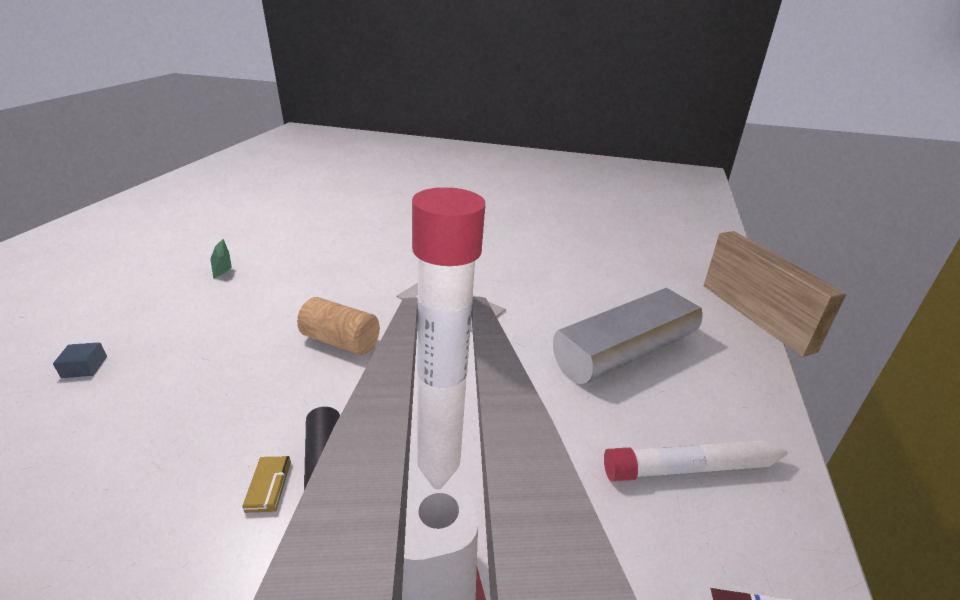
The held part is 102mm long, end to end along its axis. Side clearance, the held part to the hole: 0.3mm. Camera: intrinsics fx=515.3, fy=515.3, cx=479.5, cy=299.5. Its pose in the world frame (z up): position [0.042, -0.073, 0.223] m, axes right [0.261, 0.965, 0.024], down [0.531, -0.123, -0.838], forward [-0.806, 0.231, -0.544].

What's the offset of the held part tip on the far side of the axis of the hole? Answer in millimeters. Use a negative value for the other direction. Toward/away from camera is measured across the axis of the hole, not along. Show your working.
Lower end at (437, 485), hole at (438, 510)
Gap along the axis ≈ 18.4 mm
Pushed straight in, it lands at (438, 518)
Its miss has a component of 8.1 px nearer to the camera
Scale that way ≈ 2.47 px/mm
Offset = 8.1 / 2.47 = 3.3 mm
So: -3.3
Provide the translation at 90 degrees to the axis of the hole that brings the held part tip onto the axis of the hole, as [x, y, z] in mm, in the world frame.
[-3.2, 0.6, 0.0]
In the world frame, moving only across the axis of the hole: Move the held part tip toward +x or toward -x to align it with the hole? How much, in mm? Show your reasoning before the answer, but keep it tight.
Move to the right ≈ 0.1 mm, along [0.17, 0.99, 0.00]
Move further from the camera ≈ 3.3 mm, along [-0.99, 0.17, 0.00]
x: 0.1 × 0.17 + 3.3 × -0.99 = -3.2 mm
So: -x, 3.2 mm
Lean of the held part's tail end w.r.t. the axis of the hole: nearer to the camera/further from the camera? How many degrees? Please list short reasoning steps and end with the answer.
Lower end at (437, 485)
50 mm back along its center line: (442, 372)
If it were straight, that would be at (434, 372)
The difference has a component of 0.1 px further from the camera
At about 2.31 px/mm, that's 0.1 / 2.31 = 0.0 mm
Its tail end leans asin(0.0 / 50) = 0° that way
So: 0°
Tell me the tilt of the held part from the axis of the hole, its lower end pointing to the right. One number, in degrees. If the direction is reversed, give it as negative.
-3
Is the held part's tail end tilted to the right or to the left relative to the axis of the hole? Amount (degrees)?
right, 3°
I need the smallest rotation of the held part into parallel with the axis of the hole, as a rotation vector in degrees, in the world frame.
[3, 0, 0]
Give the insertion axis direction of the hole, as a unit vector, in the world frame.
[0.00, 0.00, -1.00]
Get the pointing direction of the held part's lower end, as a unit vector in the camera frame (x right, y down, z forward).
[-0.07, 0.84, 0.54]
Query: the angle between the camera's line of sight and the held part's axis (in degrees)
37°
